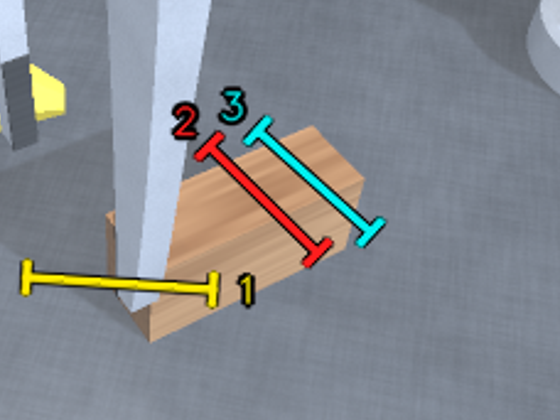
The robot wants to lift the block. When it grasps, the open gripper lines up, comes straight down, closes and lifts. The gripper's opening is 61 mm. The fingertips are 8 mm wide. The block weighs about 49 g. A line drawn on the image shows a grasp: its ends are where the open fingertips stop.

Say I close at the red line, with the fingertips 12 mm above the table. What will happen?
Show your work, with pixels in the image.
Open fingertips: (209, 146) and (317, 252)
Way in: clear.
The fingers overlap it by 24 mm from their tips.
Width at the pads: 28 mm
Once gripped, the pads press on it about 5° from head-on.
Weight: about 49 g
Center of mass: (232, 232), 22 mm horizontally from the middle of where it's gripped
The pads can hold that.
Answer: It's held firmly, and lifts cleanly.
